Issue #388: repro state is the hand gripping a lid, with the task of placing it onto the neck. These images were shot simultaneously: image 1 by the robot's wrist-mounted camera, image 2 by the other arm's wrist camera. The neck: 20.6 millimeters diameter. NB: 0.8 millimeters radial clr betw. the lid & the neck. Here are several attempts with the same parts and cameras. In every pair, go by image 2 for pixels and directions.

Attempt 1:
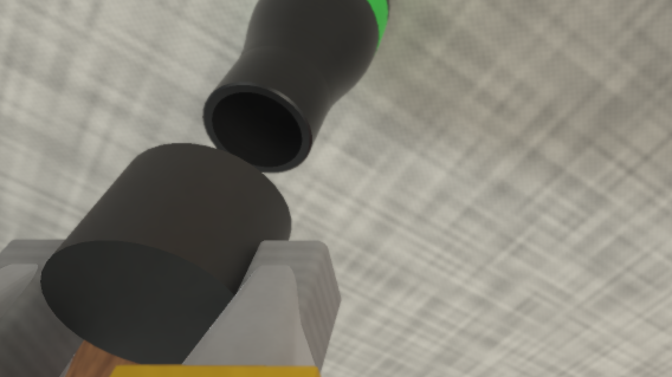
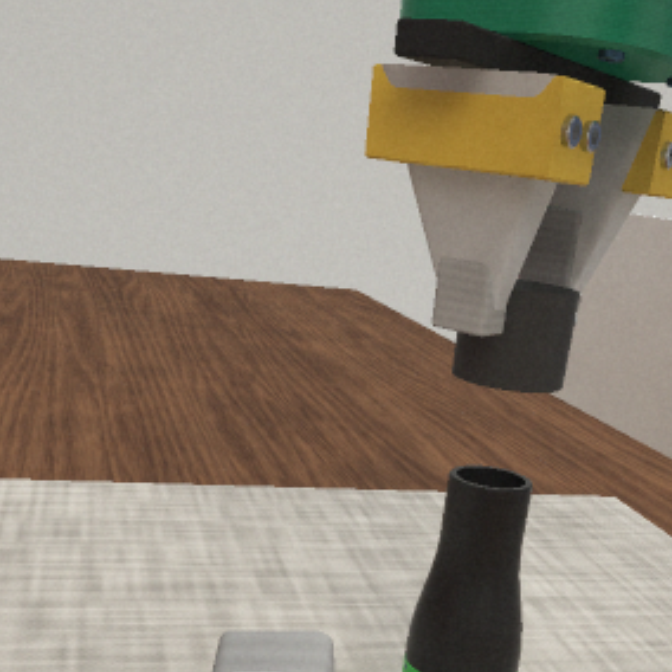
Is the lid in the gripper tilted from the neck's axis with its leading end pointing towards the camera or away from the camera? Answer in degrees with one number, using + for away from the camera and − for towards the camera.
0
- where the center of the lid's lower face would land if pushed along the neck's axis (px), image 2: (491, 477)

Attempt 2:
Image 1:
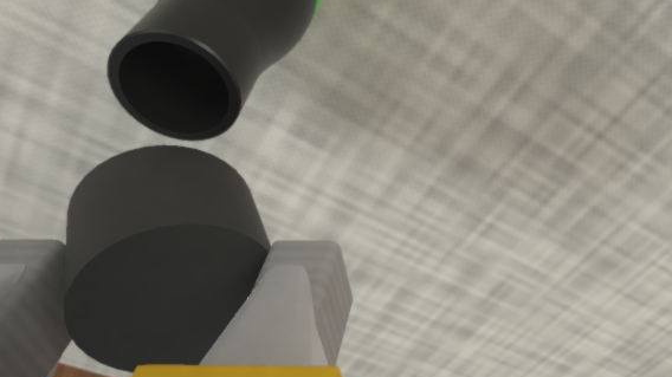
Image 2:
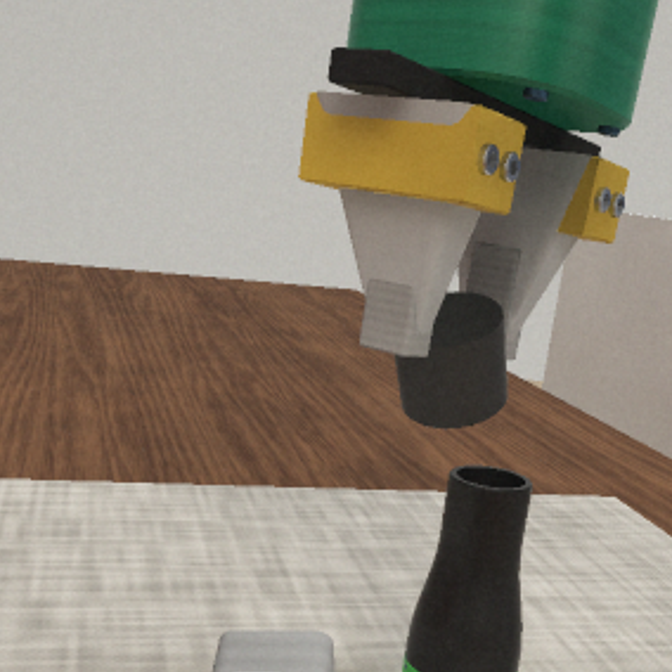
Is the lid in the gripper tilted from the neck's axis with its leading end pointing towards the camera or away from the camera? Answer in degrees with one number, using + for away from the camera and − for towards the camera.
22
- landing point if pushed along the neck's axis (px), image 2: (445, 462)

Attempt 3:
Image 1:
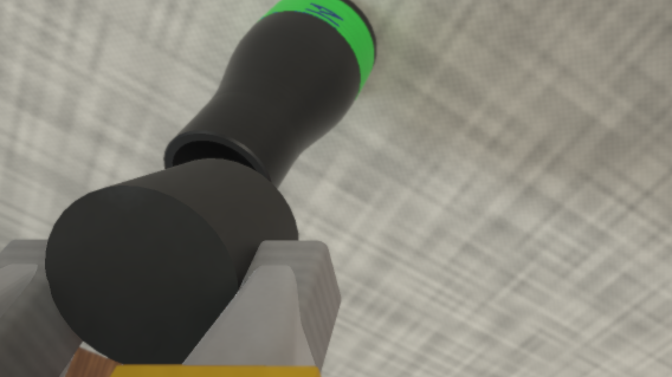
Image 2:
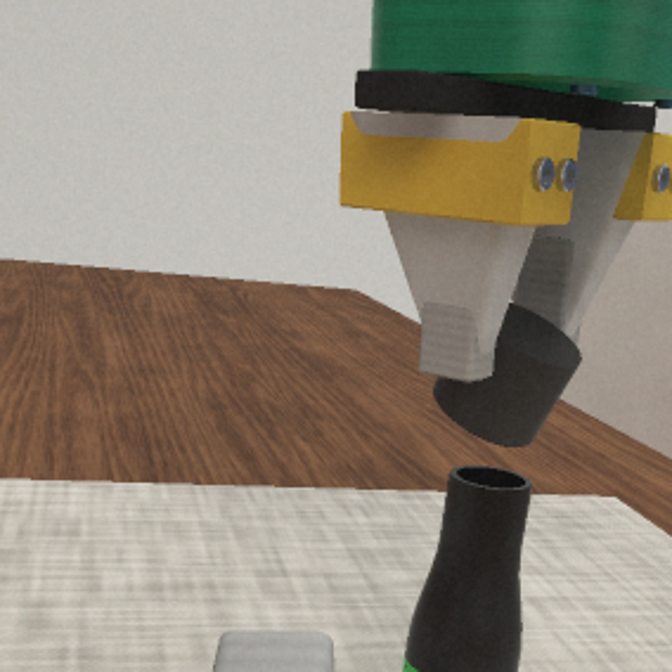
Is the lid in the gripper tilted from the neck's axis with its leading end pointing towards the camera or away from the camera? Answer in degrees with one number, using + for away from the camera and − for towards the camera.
13
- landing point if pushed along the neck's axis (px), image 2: (472, 483)

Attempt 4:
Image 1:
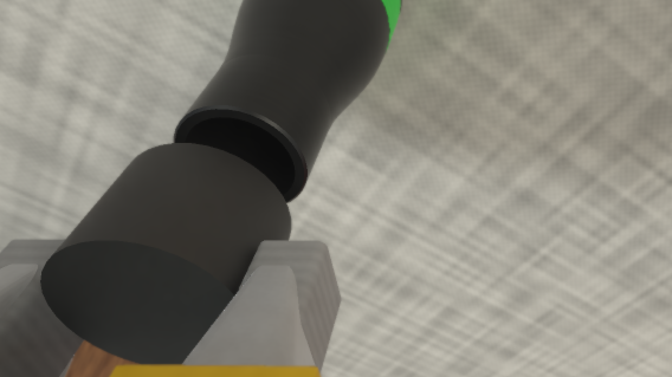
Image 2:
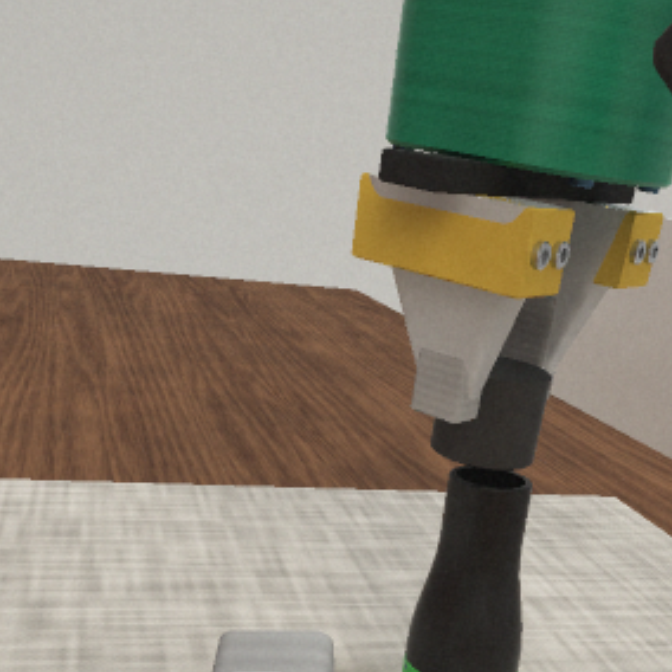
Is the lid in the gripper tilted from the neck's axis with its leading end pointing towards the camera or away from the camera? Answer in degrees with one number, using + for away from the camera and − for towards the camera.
3
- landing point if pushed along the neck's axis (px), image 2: (479, 466)

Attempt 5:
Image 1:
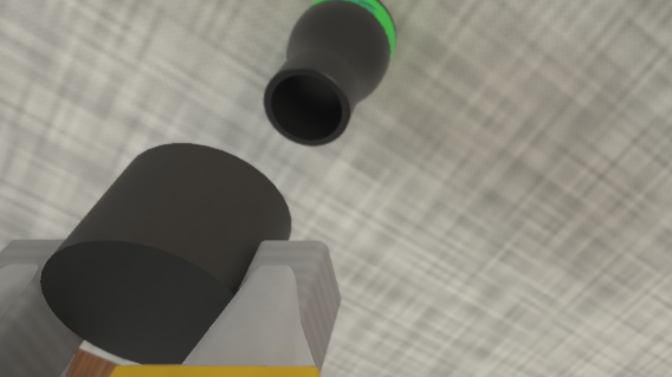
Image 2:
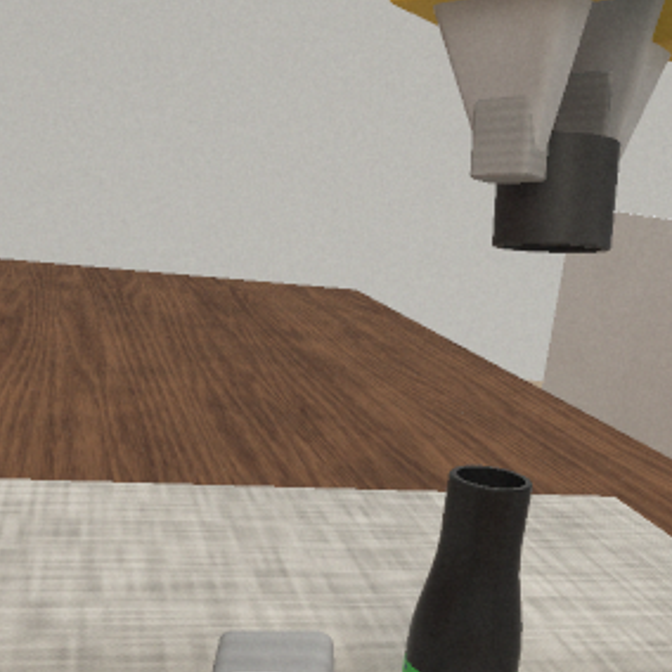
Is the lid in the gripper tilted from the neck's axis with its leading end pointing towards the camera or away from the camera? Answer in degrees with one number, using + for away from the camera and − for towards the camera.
-7
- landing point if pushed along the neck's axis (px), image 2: (511, 479)

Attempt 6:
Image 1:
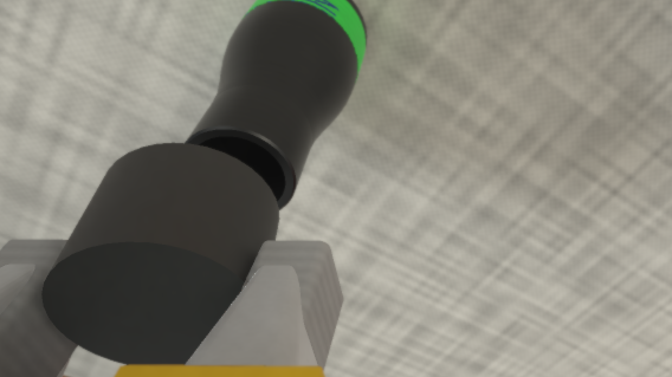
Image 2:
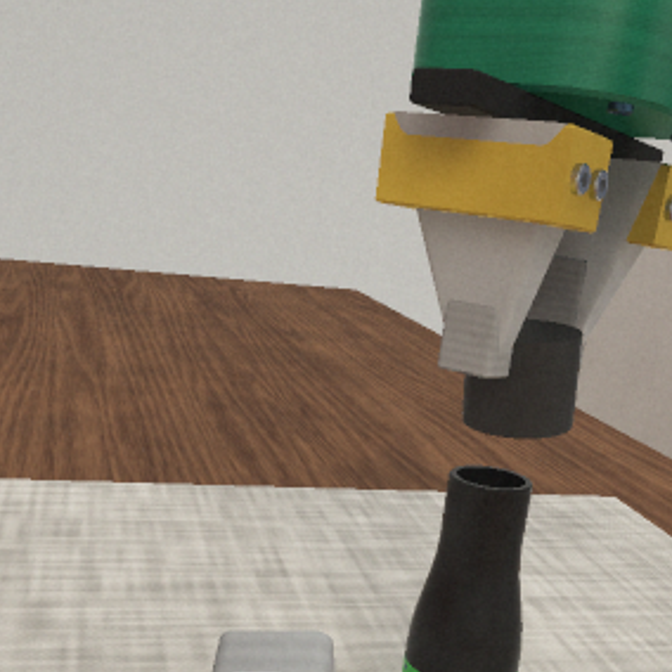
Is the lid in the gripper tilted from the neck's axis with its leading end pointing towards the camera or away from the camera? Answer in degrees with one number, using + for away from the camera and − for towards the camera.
4
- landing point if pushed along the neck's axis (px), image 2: (507, 479)
